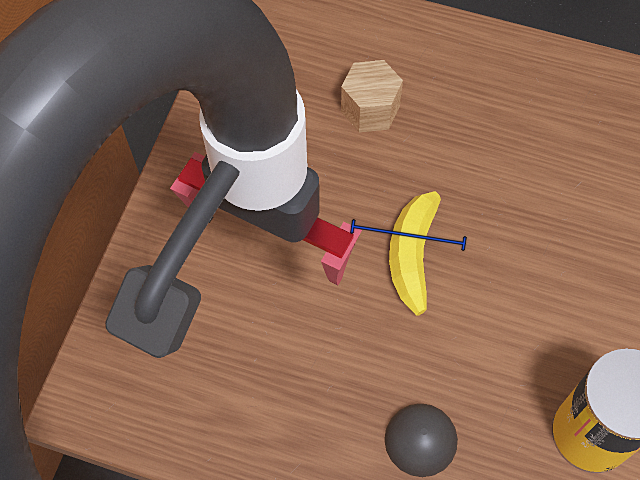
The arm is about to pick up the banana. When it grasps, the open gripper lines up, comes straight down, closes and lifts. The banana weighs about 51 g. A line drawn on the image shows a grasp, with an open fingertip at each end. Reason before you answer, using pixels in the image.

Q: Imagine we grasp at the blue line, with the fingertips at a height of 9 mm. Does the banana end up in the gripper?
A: Open fingertips: (352, 226) and (464, 243)
Way in: clear.
The fingers overlap it by 17 mm from their tips.
Width at the pads: 29 mm
Once gripped, the pads press on it head-on.
Weight: about 51 g
Center of mass: (412, 246), 13 mm horizontally from the middle of where it's gripped
The pads can hold that.
Answer: Yes.
